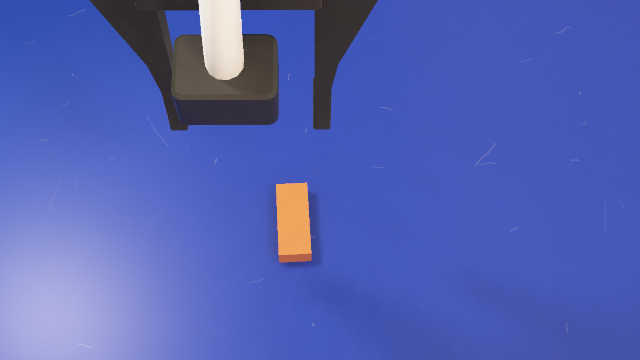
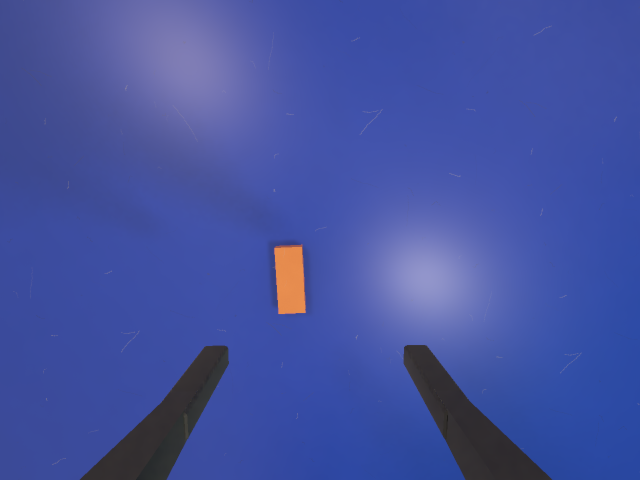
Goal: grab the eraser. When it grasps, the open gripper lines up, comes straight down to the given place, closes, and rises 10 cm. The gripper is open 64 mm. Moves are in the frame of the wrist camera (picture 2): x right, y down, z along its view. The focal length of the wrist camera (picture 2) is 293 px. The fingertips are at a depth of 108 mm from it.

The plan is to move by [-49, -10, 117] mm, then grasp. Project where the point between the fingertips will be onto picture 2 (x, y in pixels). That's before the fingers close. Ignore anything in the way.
[254, 282]

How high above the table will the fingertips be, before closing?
1 mm

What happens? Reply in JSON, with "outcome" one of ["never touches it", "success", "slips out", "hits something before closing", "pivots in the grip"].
{"outcome": "hits something before closing"}

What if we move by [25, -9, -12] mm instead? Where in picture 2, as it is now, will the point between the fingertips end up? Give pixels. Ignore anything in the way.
[393, 340]

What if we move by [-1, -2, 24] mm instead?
[313, 328]

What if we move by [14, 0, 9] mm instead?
[351, 346]

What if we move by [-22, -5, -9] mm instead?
[249, 352]

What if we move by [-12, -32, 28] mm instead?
[291, 261]

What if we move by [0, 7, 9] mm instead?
[315, 363]

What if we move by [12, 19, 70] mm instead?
[338, 341]

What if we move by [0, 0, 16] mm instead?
[316, 340]
